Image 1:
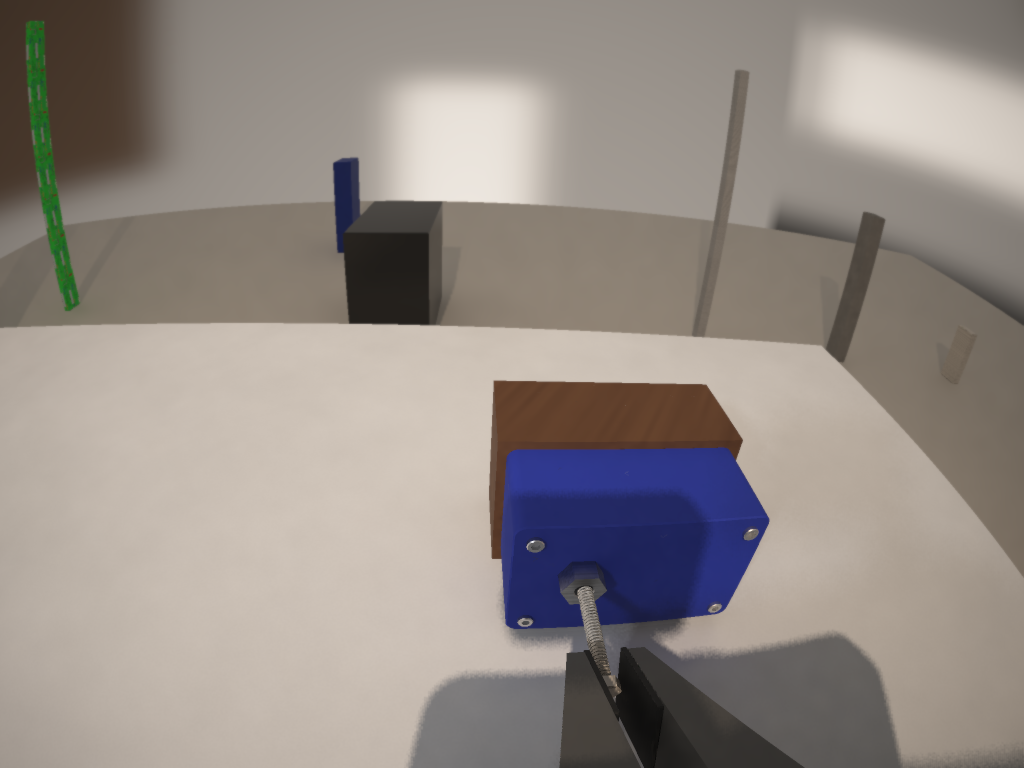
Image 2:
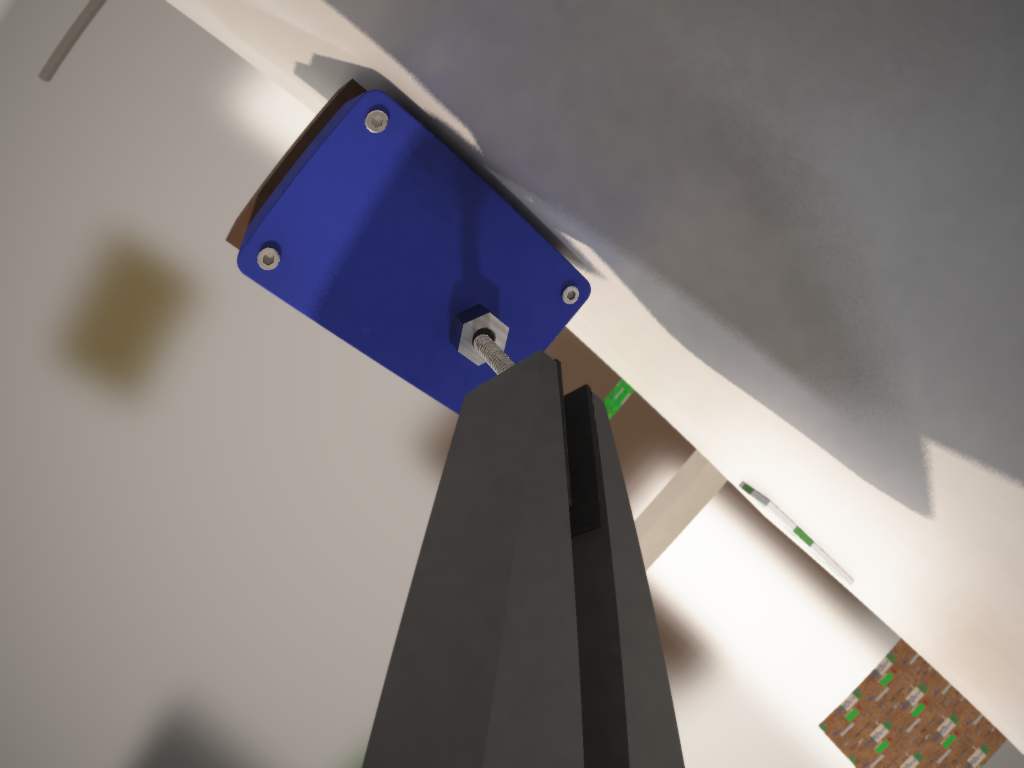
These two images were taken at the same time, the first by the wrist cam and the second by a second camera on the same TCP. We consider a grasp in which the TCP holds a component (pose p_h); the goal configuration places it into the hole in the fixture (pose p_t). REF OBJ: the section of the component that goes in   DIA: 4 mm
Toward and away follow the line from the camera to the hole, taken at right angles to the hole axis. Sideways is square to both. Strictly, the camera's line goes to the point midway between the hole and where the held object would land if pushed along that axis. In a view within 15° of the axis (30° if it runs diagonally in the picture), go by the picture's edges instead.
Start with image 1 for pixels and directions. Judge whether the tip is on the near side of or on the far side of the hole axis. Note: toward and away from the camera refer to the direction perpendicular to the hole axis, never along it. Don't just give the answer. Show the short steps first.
Image 1: tip at (584, 590), hole at (584, 591)
Image 2: tip at (481, 342), hole at (483, 339)
Let g be the gap along the axis, d the offset away from image 1's camera, and s the offset to the right in image 1
s ≈ 0.2 mm
In image 1 it looks -0.3 mm out along the axis: 0.81 g + 0.59 d = -0.3
In image 2 it looks -0.7 mm across the axis (right is positive): 0.93 d - 0.38 s = -0.7
Solving: g = 0.1 mm, d = -0.7 mm
Answer: near side
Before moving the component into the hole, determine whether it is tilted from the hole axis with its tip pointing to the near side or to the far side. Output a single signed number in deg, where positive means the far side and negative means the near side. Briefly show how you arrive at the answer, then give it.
Tip at (584, 590)
20 mm back along its center line: (598, 656)
If it were straight, that would be at (597, 656)
The difference has a component of 0.5 px to the near side
At about 2.04 px/mm, that's 0.5 / 2.04 = 0.2 mm
Its tail end leans asin(0.2 / 20) = 1° that way, so its tip points to the far side
Answer: 1
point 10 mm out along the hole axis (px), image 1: (590, 623)
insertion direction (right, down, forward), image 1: [-0.05, -0.52, 0.86]
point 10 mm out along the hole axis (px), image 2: (501, 357)
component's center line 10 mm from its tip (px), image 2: (498, 361)
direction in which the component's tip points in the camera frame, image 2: [-0.37, -0.44, 0.82]
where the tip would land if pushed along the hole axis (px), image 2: (481, 342)
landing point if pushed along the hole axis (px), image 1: (584, 590)
